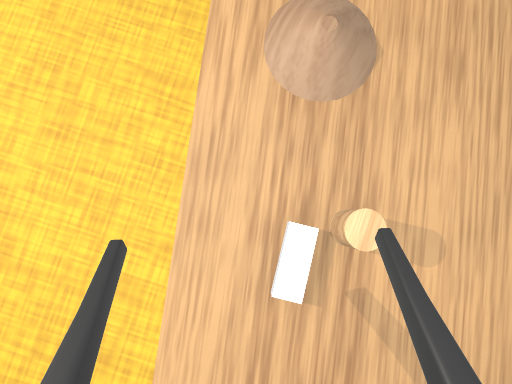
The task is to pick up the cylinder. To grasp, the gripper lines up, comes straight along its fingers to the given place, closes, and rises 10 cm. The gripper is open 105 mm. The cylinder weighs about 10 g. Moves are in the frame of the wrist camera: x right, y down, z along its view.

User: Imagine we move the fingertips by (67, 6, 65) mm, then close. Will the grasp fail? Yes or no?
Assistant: No

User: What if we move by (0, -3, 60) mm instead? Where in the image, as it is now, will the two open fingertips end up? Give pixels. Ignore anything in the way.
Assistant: (165, 223) and (339, 215)

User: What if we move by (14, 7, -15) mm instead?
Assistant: (146, 269) and (430, 257)

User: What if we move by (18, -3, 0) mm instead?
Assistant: (168, 236) and (419, 225)

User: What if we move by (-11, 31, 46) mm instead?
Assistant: (138, 287) and (325, 278)
